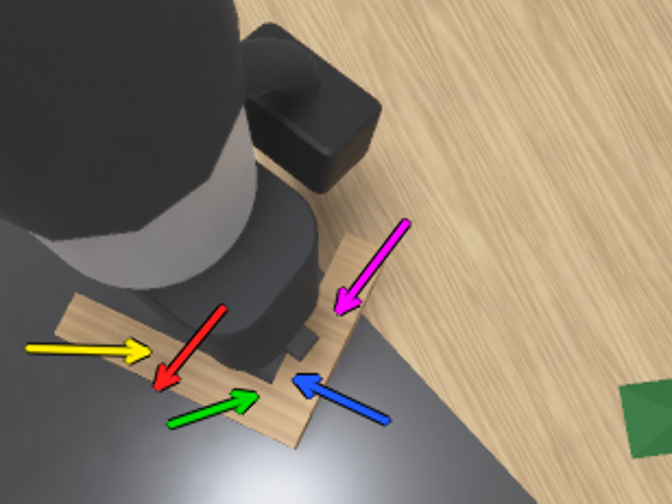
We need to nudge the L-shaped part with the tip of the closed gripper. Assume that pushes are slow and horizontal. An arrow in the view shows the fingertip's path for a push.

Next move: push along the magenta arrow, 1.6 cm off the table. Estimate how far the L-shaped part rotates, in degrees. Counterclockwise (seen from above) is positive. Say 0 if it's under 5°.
-8
